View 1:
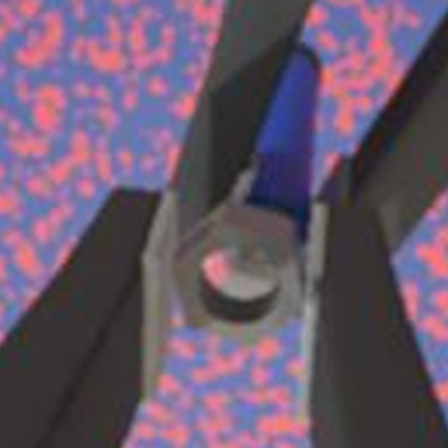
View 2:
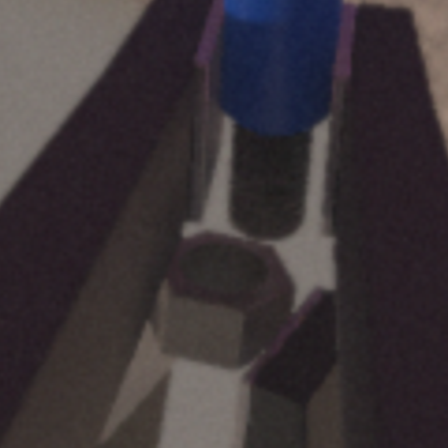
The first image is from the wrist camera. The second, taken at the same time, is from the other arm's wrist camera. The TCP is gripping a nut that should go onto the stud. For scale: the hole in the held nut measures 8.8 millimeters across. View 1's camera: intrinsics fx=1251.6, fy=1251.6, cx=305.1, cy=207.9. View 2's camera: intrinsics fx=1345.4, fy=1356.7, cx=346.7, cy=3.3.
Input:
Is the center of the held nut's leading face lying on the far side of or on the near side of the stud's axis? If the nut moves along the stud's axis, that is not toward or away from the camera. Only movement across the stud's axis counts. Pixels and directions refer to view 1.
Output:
Near side
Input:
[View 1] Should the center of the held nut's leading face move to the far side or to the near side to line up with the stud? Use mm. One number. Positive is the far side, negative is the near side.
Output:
5
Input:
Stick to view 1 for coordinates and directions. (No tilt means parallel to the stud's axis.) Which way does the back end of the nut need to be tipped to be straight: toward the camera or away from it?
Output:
The back end needs to be tipped away from the camera.
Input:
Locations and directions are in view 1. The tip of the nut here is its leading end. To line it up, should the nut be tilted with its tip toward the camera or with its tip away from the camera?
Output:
Tilt it 9° with its tip toward the camera.
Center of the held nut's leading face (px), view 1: (243, 261)
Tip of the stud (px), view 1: (257, 289)
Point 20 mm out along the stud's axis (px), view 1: (241, 399)
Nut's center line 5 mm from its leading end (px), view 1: (239, 279)
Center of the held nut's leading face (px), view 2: (224, 266)
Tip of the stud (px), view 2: (265, 218)
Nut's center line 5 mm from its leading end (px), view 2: (218, 310)
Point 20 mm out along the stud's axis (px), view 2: (253, 371)
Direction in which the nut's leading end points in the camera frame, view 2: [0.16, -0.93, -0.34]
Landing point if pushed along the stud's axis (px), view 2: (225, 242)
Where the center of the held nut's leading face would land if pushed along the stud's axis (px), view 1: (245, 247)
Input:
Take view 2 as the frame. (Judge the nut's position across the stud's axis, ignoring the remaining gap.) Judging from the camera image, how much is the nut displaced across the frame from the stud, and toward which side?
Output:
4 mm toward the left
